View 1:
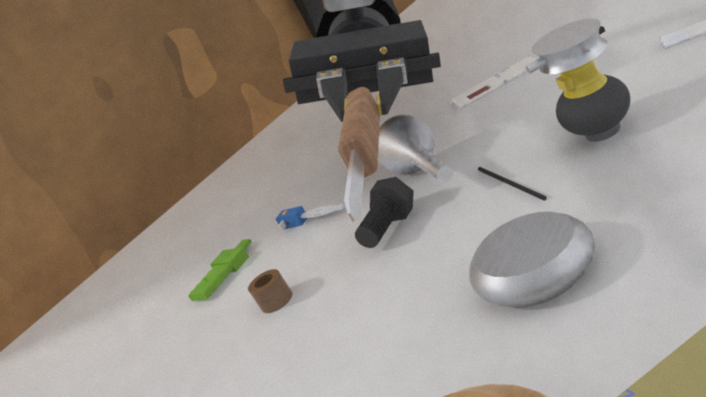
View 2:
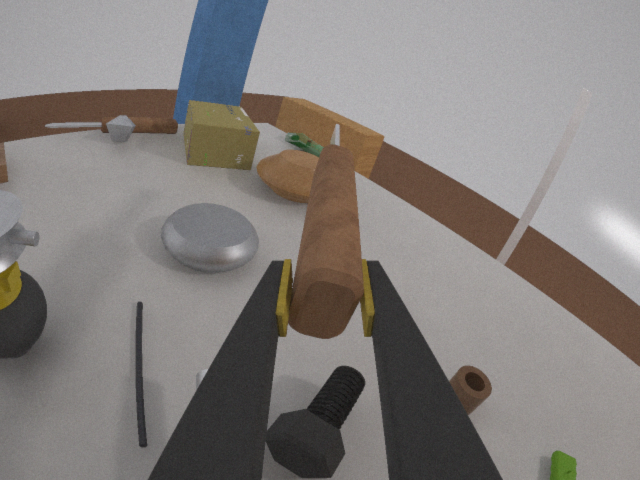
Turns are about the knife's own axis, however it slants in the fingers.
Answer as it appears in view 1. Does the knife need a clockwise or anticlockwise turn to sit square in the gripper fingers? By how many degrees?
Clockwise, 17°
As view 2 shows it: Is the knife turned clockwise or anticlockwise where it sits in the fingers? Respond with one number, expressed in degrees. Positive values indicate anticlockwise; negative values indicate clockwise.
-17
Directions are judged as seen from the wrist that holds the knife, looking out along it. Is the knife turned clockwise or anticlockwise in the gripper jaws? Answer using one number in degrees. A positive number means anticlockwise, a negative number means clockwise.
-17
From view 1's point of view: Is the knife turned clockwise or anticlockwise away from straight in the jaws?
Anticlockwise
